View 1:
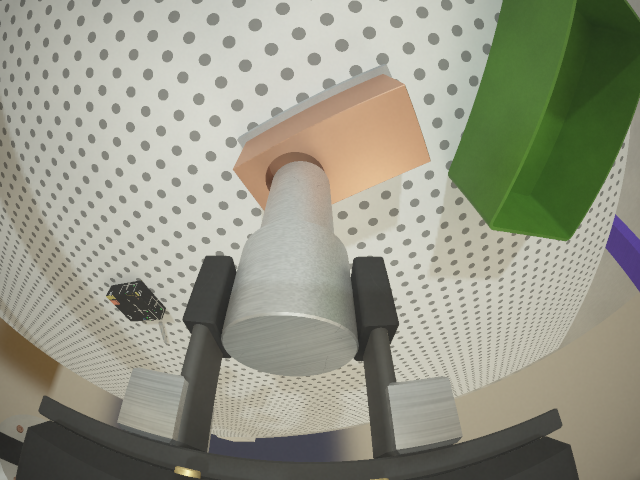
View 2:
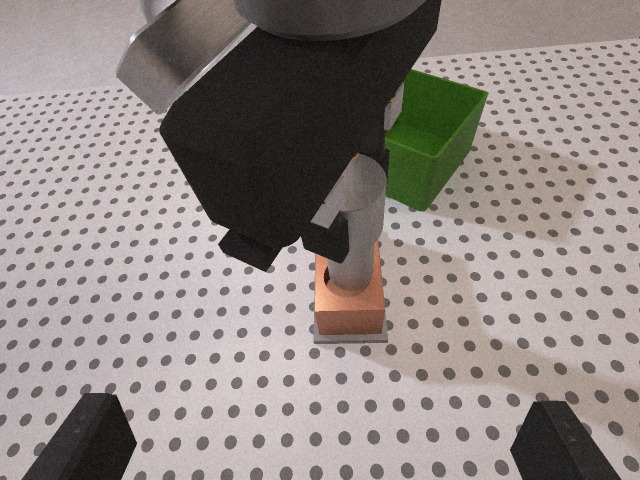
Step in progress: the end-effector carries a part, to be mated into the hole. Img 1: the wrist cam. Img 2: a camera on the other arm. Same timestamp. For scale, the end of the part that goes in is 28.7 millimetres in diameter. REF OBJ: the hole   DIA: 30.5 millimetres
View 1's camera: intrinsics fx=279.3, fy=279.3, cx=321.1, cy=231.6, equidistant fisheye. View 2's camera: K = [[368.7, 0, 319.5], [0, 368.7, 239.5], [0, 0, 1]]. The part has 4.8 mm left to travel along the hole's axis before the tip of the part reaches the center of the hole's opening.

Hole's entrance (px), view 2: (346,276)
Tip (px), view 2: (351,270)
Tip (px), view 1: (300,187)
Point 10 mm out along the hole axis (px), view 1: (295,189)
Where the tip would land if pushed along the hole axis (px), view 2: (351,274)
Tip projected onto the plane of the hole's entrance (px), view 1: (300,182)
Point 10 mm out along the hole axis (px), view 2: (346,268)
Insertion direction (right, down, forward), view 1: [-0.06, -0.63, 0.78]
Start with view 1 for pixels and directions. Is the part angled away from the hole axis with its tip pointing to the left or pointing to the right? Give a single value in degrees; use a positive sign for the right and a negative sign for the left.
+2.1
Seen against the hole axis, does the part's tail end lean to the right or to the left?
Left
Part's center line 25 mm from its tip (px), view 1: (298,217)
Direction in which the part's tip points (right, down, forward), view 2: [0.10, 0.55, 0.83]
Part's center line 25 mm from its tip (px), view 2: (349,250)
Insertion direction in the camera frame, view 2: [0.08, 0.58, 0.81]
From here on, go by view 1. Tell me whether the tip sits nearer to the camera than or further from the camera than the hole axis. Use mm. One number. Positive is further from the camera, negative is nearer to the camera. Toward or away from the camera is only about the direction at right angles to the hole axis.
+1.7
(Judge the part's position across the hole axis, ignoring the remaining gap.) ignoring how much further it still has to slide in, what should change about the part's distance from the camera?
make it closer
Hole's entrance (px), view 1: (295,179)
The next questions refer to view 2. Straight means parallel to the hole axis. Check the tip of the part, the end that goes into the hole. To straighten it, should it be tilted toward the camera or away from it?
Toward the camera
